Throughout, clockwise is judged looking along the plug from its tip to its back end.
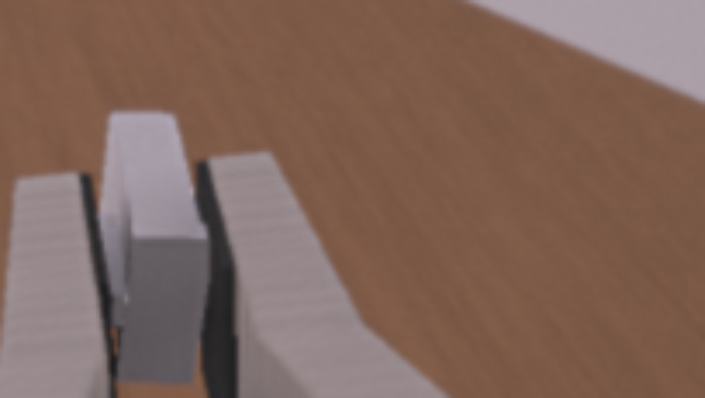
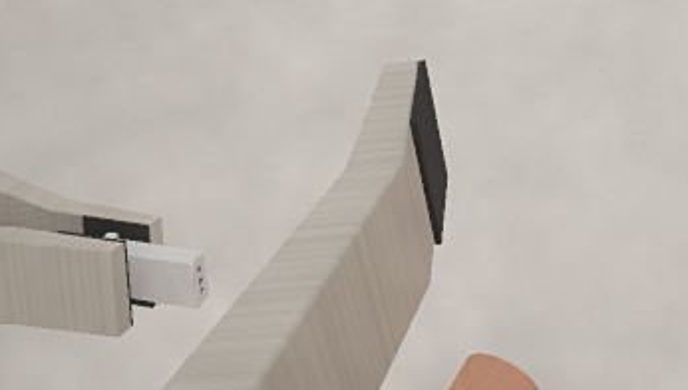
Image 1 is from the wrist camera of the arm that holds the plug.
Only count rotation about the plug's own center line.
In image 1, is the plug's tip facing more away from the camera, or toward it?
Away
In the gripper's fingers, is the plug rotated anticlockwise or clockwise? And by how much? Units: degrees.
8.6° anticlockwise
